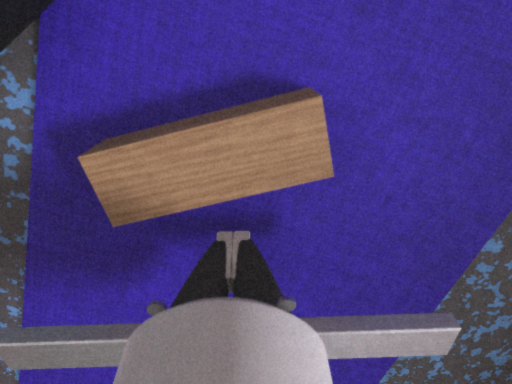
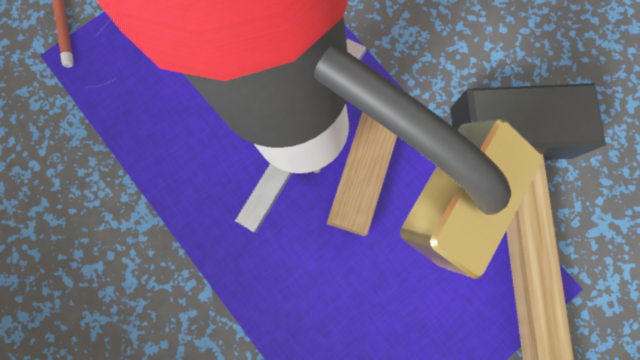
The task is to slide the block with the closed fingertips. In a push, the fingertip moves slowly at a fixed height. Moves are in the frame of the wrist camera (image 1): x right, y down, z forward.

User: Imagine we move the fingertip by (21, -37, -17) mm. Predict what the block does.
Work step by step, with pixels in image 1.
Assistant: The push goes from (233, 238) to (288, 145).
In image 1, it goes mostly up.
The center of mass is at (211, 156).
The push's line passes right of the center of mass.
Pushing up, right of the center of mass, turns it counterclockwise.
Answer: It slides, and turns counterclockwise by about 20° (seen from above).
